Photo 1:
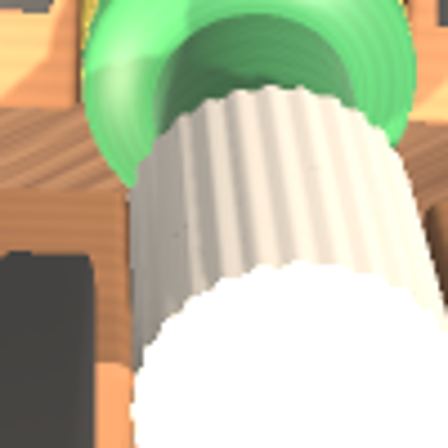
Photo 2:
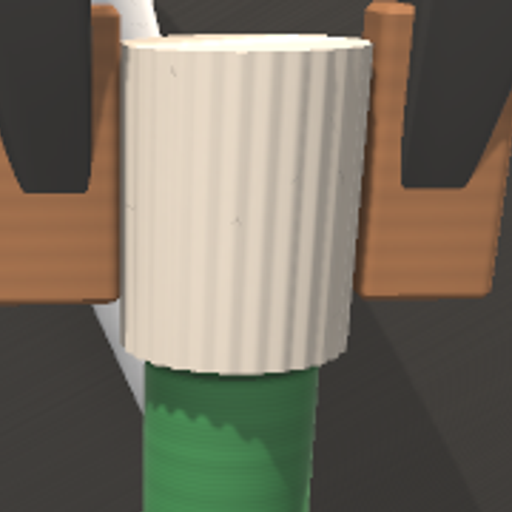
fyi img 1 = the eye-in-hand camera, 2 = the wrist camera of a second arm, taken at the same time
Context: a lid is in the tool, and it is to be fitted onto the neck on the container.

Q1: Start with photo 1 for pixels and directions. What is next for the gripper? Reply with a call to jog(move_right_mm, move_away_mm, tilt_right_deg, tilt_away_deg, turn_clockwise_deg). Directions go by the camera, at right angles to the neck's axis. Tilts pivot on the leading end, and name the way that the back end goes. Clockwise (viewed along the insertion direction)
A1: jog(0.0, 0.0, 0, 0, 0)
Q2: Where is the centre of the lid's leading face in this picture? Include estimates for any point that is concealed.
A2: [268, 215]
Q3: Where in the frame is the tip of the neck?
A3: [267, 206]
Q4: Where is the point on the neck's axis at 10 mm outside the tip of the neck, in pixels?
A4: [279, 283]
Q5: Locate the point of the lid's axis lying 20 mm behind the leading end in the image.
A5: [293, 382]
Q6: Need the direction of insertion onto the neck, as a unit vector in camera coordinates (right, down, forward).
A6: [-0.01, -0.50, 0.87]
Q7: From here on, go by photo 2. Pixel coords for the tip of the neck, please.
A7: [231, 355]
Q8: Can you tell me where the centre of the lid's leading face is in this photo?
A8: [232, 341]
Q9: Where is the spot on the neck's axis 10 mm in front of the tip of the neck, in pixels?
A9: [237, 232]
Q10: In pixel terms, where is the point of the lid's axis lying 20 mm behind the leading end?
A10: [243, 77]
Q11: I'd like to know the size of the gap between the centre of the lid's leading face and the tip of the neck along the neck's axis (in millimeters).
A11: 1.2 mm
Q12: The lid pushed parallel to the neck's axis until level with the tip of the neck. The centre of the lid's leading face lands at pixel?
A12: [231, 355]
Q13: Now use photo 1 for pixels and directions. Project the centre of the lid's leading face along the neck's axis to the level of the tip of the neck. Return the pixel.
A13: [267, 206]
